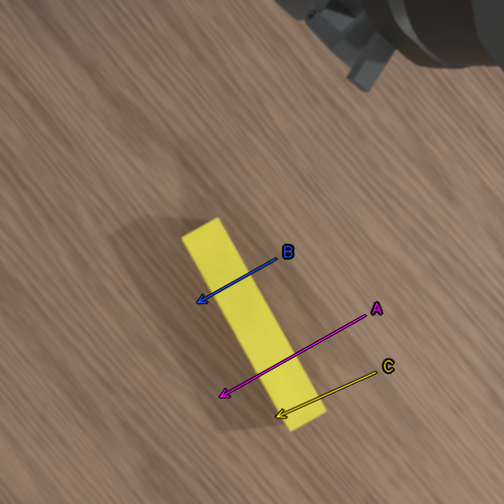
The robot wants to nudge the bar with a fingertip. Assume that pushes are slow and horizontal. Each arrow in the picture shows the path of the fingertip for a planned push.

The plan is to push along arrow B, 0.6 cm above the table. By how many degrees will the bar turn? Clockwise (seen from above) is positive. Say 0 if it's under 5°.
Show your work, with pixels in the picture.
The push goes from (275, 258) to (197, 302).
In the picture, it goes mostly left.
The center of mass is at (252, 323).
The push's line passes above the center of mass.
Pushing left, above the center of mass, turns it counterclockwise.
Answer: -34
